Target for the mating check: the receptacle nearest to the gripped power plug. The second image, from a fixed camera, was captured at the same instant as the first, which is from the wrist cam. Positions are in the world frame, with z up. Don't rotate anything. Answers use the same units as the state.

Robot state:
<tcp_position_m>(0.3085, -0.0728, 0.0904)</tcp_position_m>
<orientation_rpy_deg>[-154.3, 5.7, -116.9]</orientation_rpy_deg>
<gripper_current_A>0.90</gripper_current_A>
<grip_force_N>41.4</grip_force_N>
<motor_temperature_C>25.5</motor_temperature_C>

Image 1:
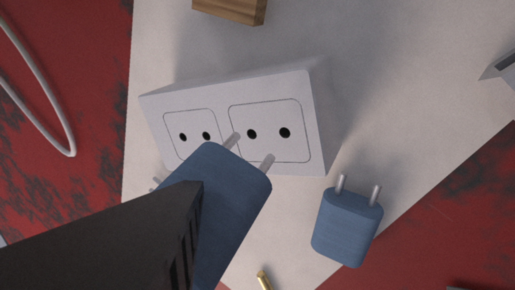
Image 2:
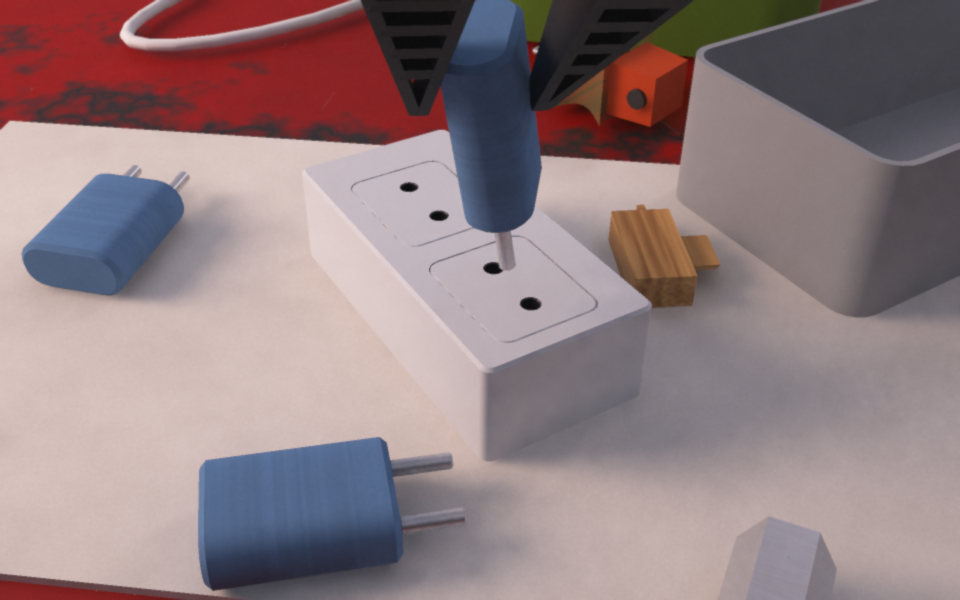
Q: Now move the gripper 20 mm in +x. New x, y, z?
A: (0.3285, -0.0728, 0.0904)
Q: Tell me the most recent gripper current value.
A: 0.90 A
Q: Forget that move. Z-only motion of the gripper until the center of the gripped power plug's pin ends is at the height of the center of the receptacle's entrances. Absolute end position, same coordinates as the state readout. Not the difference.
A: (0.3085, -0.0728, 0.0764)
